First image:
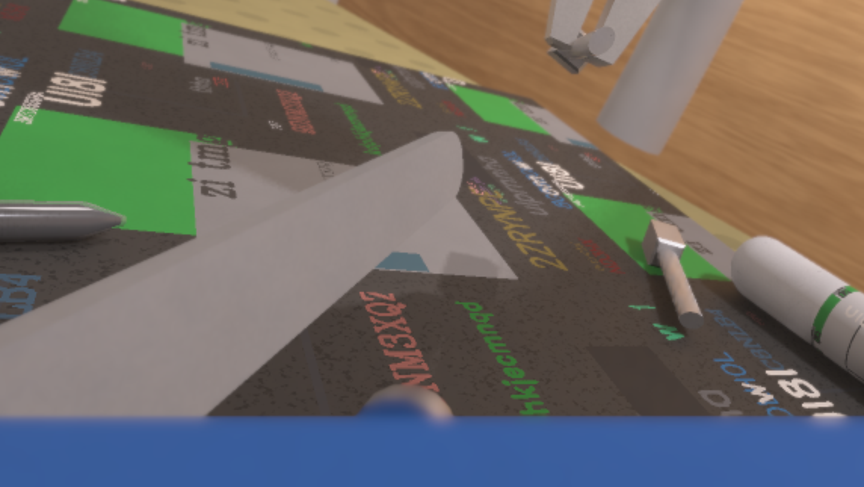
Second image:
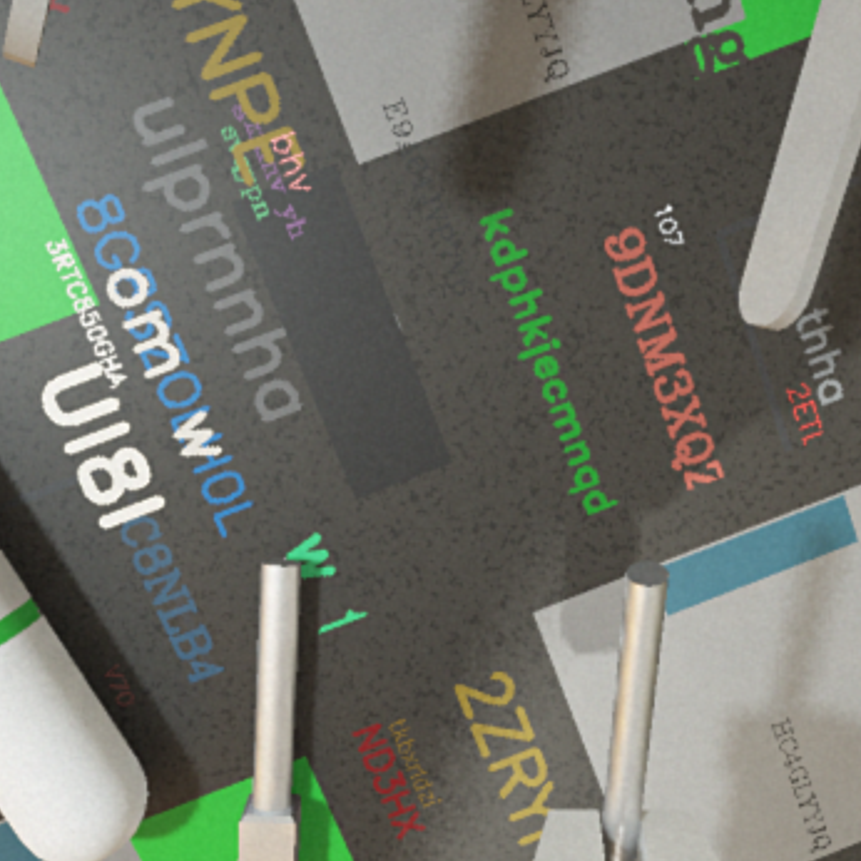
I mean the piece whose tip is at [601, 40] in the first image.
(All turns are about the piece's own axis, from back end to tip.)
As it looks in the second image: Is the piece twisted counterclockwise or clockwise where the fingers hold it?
Clockwise
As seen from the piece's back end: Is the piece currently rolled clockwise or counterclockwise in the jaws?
Counterclockwise
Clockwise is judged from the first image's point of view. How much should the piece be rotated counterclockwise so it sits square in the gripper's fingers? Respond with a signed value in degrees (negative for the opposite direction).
17
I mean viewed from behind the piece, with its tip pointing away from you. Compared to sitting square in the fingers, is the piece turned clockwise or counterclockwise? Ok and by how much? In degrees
Counterclockwise, 17 degrees
